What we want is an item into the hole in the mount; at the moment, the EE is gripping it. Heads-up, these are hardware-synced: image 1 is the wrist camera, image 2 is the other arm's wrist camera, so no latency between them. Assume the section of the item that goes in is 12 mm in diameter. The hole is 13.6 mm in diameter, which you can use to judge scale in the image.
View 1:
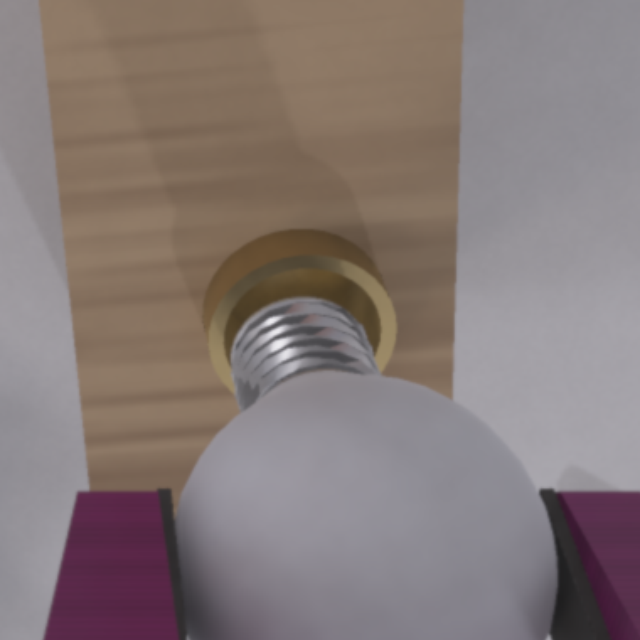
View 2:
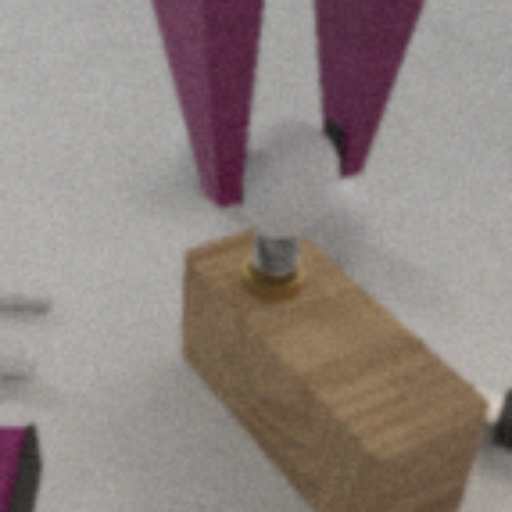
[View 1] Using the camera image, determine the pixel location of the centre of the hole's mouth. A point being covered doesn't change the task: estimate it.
(302, 336)
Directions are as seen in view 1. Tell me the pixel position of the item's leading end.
(297, 352)
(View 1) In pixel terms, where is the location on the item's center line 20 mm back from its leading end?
(340, 497)
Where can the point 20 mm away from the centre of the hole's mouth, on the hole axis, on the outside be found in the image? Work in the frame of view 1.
(343, 478)
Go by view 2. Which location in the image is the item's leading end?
(275, 262)
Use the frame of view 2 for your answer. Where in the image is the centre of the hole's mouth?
(273, 269)
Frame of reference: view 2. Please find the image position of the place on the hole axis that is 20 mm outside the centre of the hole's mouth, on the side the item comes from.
(280, 205)
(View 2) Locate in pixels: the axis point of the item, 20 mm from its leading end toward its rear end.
(281, 197)
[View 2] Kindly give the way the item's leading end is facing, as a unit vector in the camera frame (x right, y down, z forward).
[-0.05, 0.80, 0.60]
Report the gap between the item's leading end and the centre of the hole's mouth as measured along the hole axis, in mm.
1.8 mm
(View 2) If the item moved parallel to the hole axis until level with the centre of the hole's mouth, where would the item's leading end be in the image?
(274, 267)
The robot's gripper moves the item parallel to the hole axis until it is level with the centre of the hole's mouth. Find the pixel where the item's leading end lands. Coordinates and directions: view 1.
(294, 341)
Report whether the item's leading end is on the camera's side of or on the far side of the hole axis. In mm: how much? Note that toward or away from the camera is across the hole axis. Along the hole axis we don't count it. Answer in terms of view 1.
Far side, 0.3 mm
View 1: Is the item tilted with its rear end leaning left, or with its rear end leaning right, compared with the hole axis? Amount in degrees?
0 degrees
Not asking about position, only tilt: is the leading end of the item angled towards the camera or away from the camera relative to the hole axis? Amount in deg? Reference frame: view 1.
0 degrees
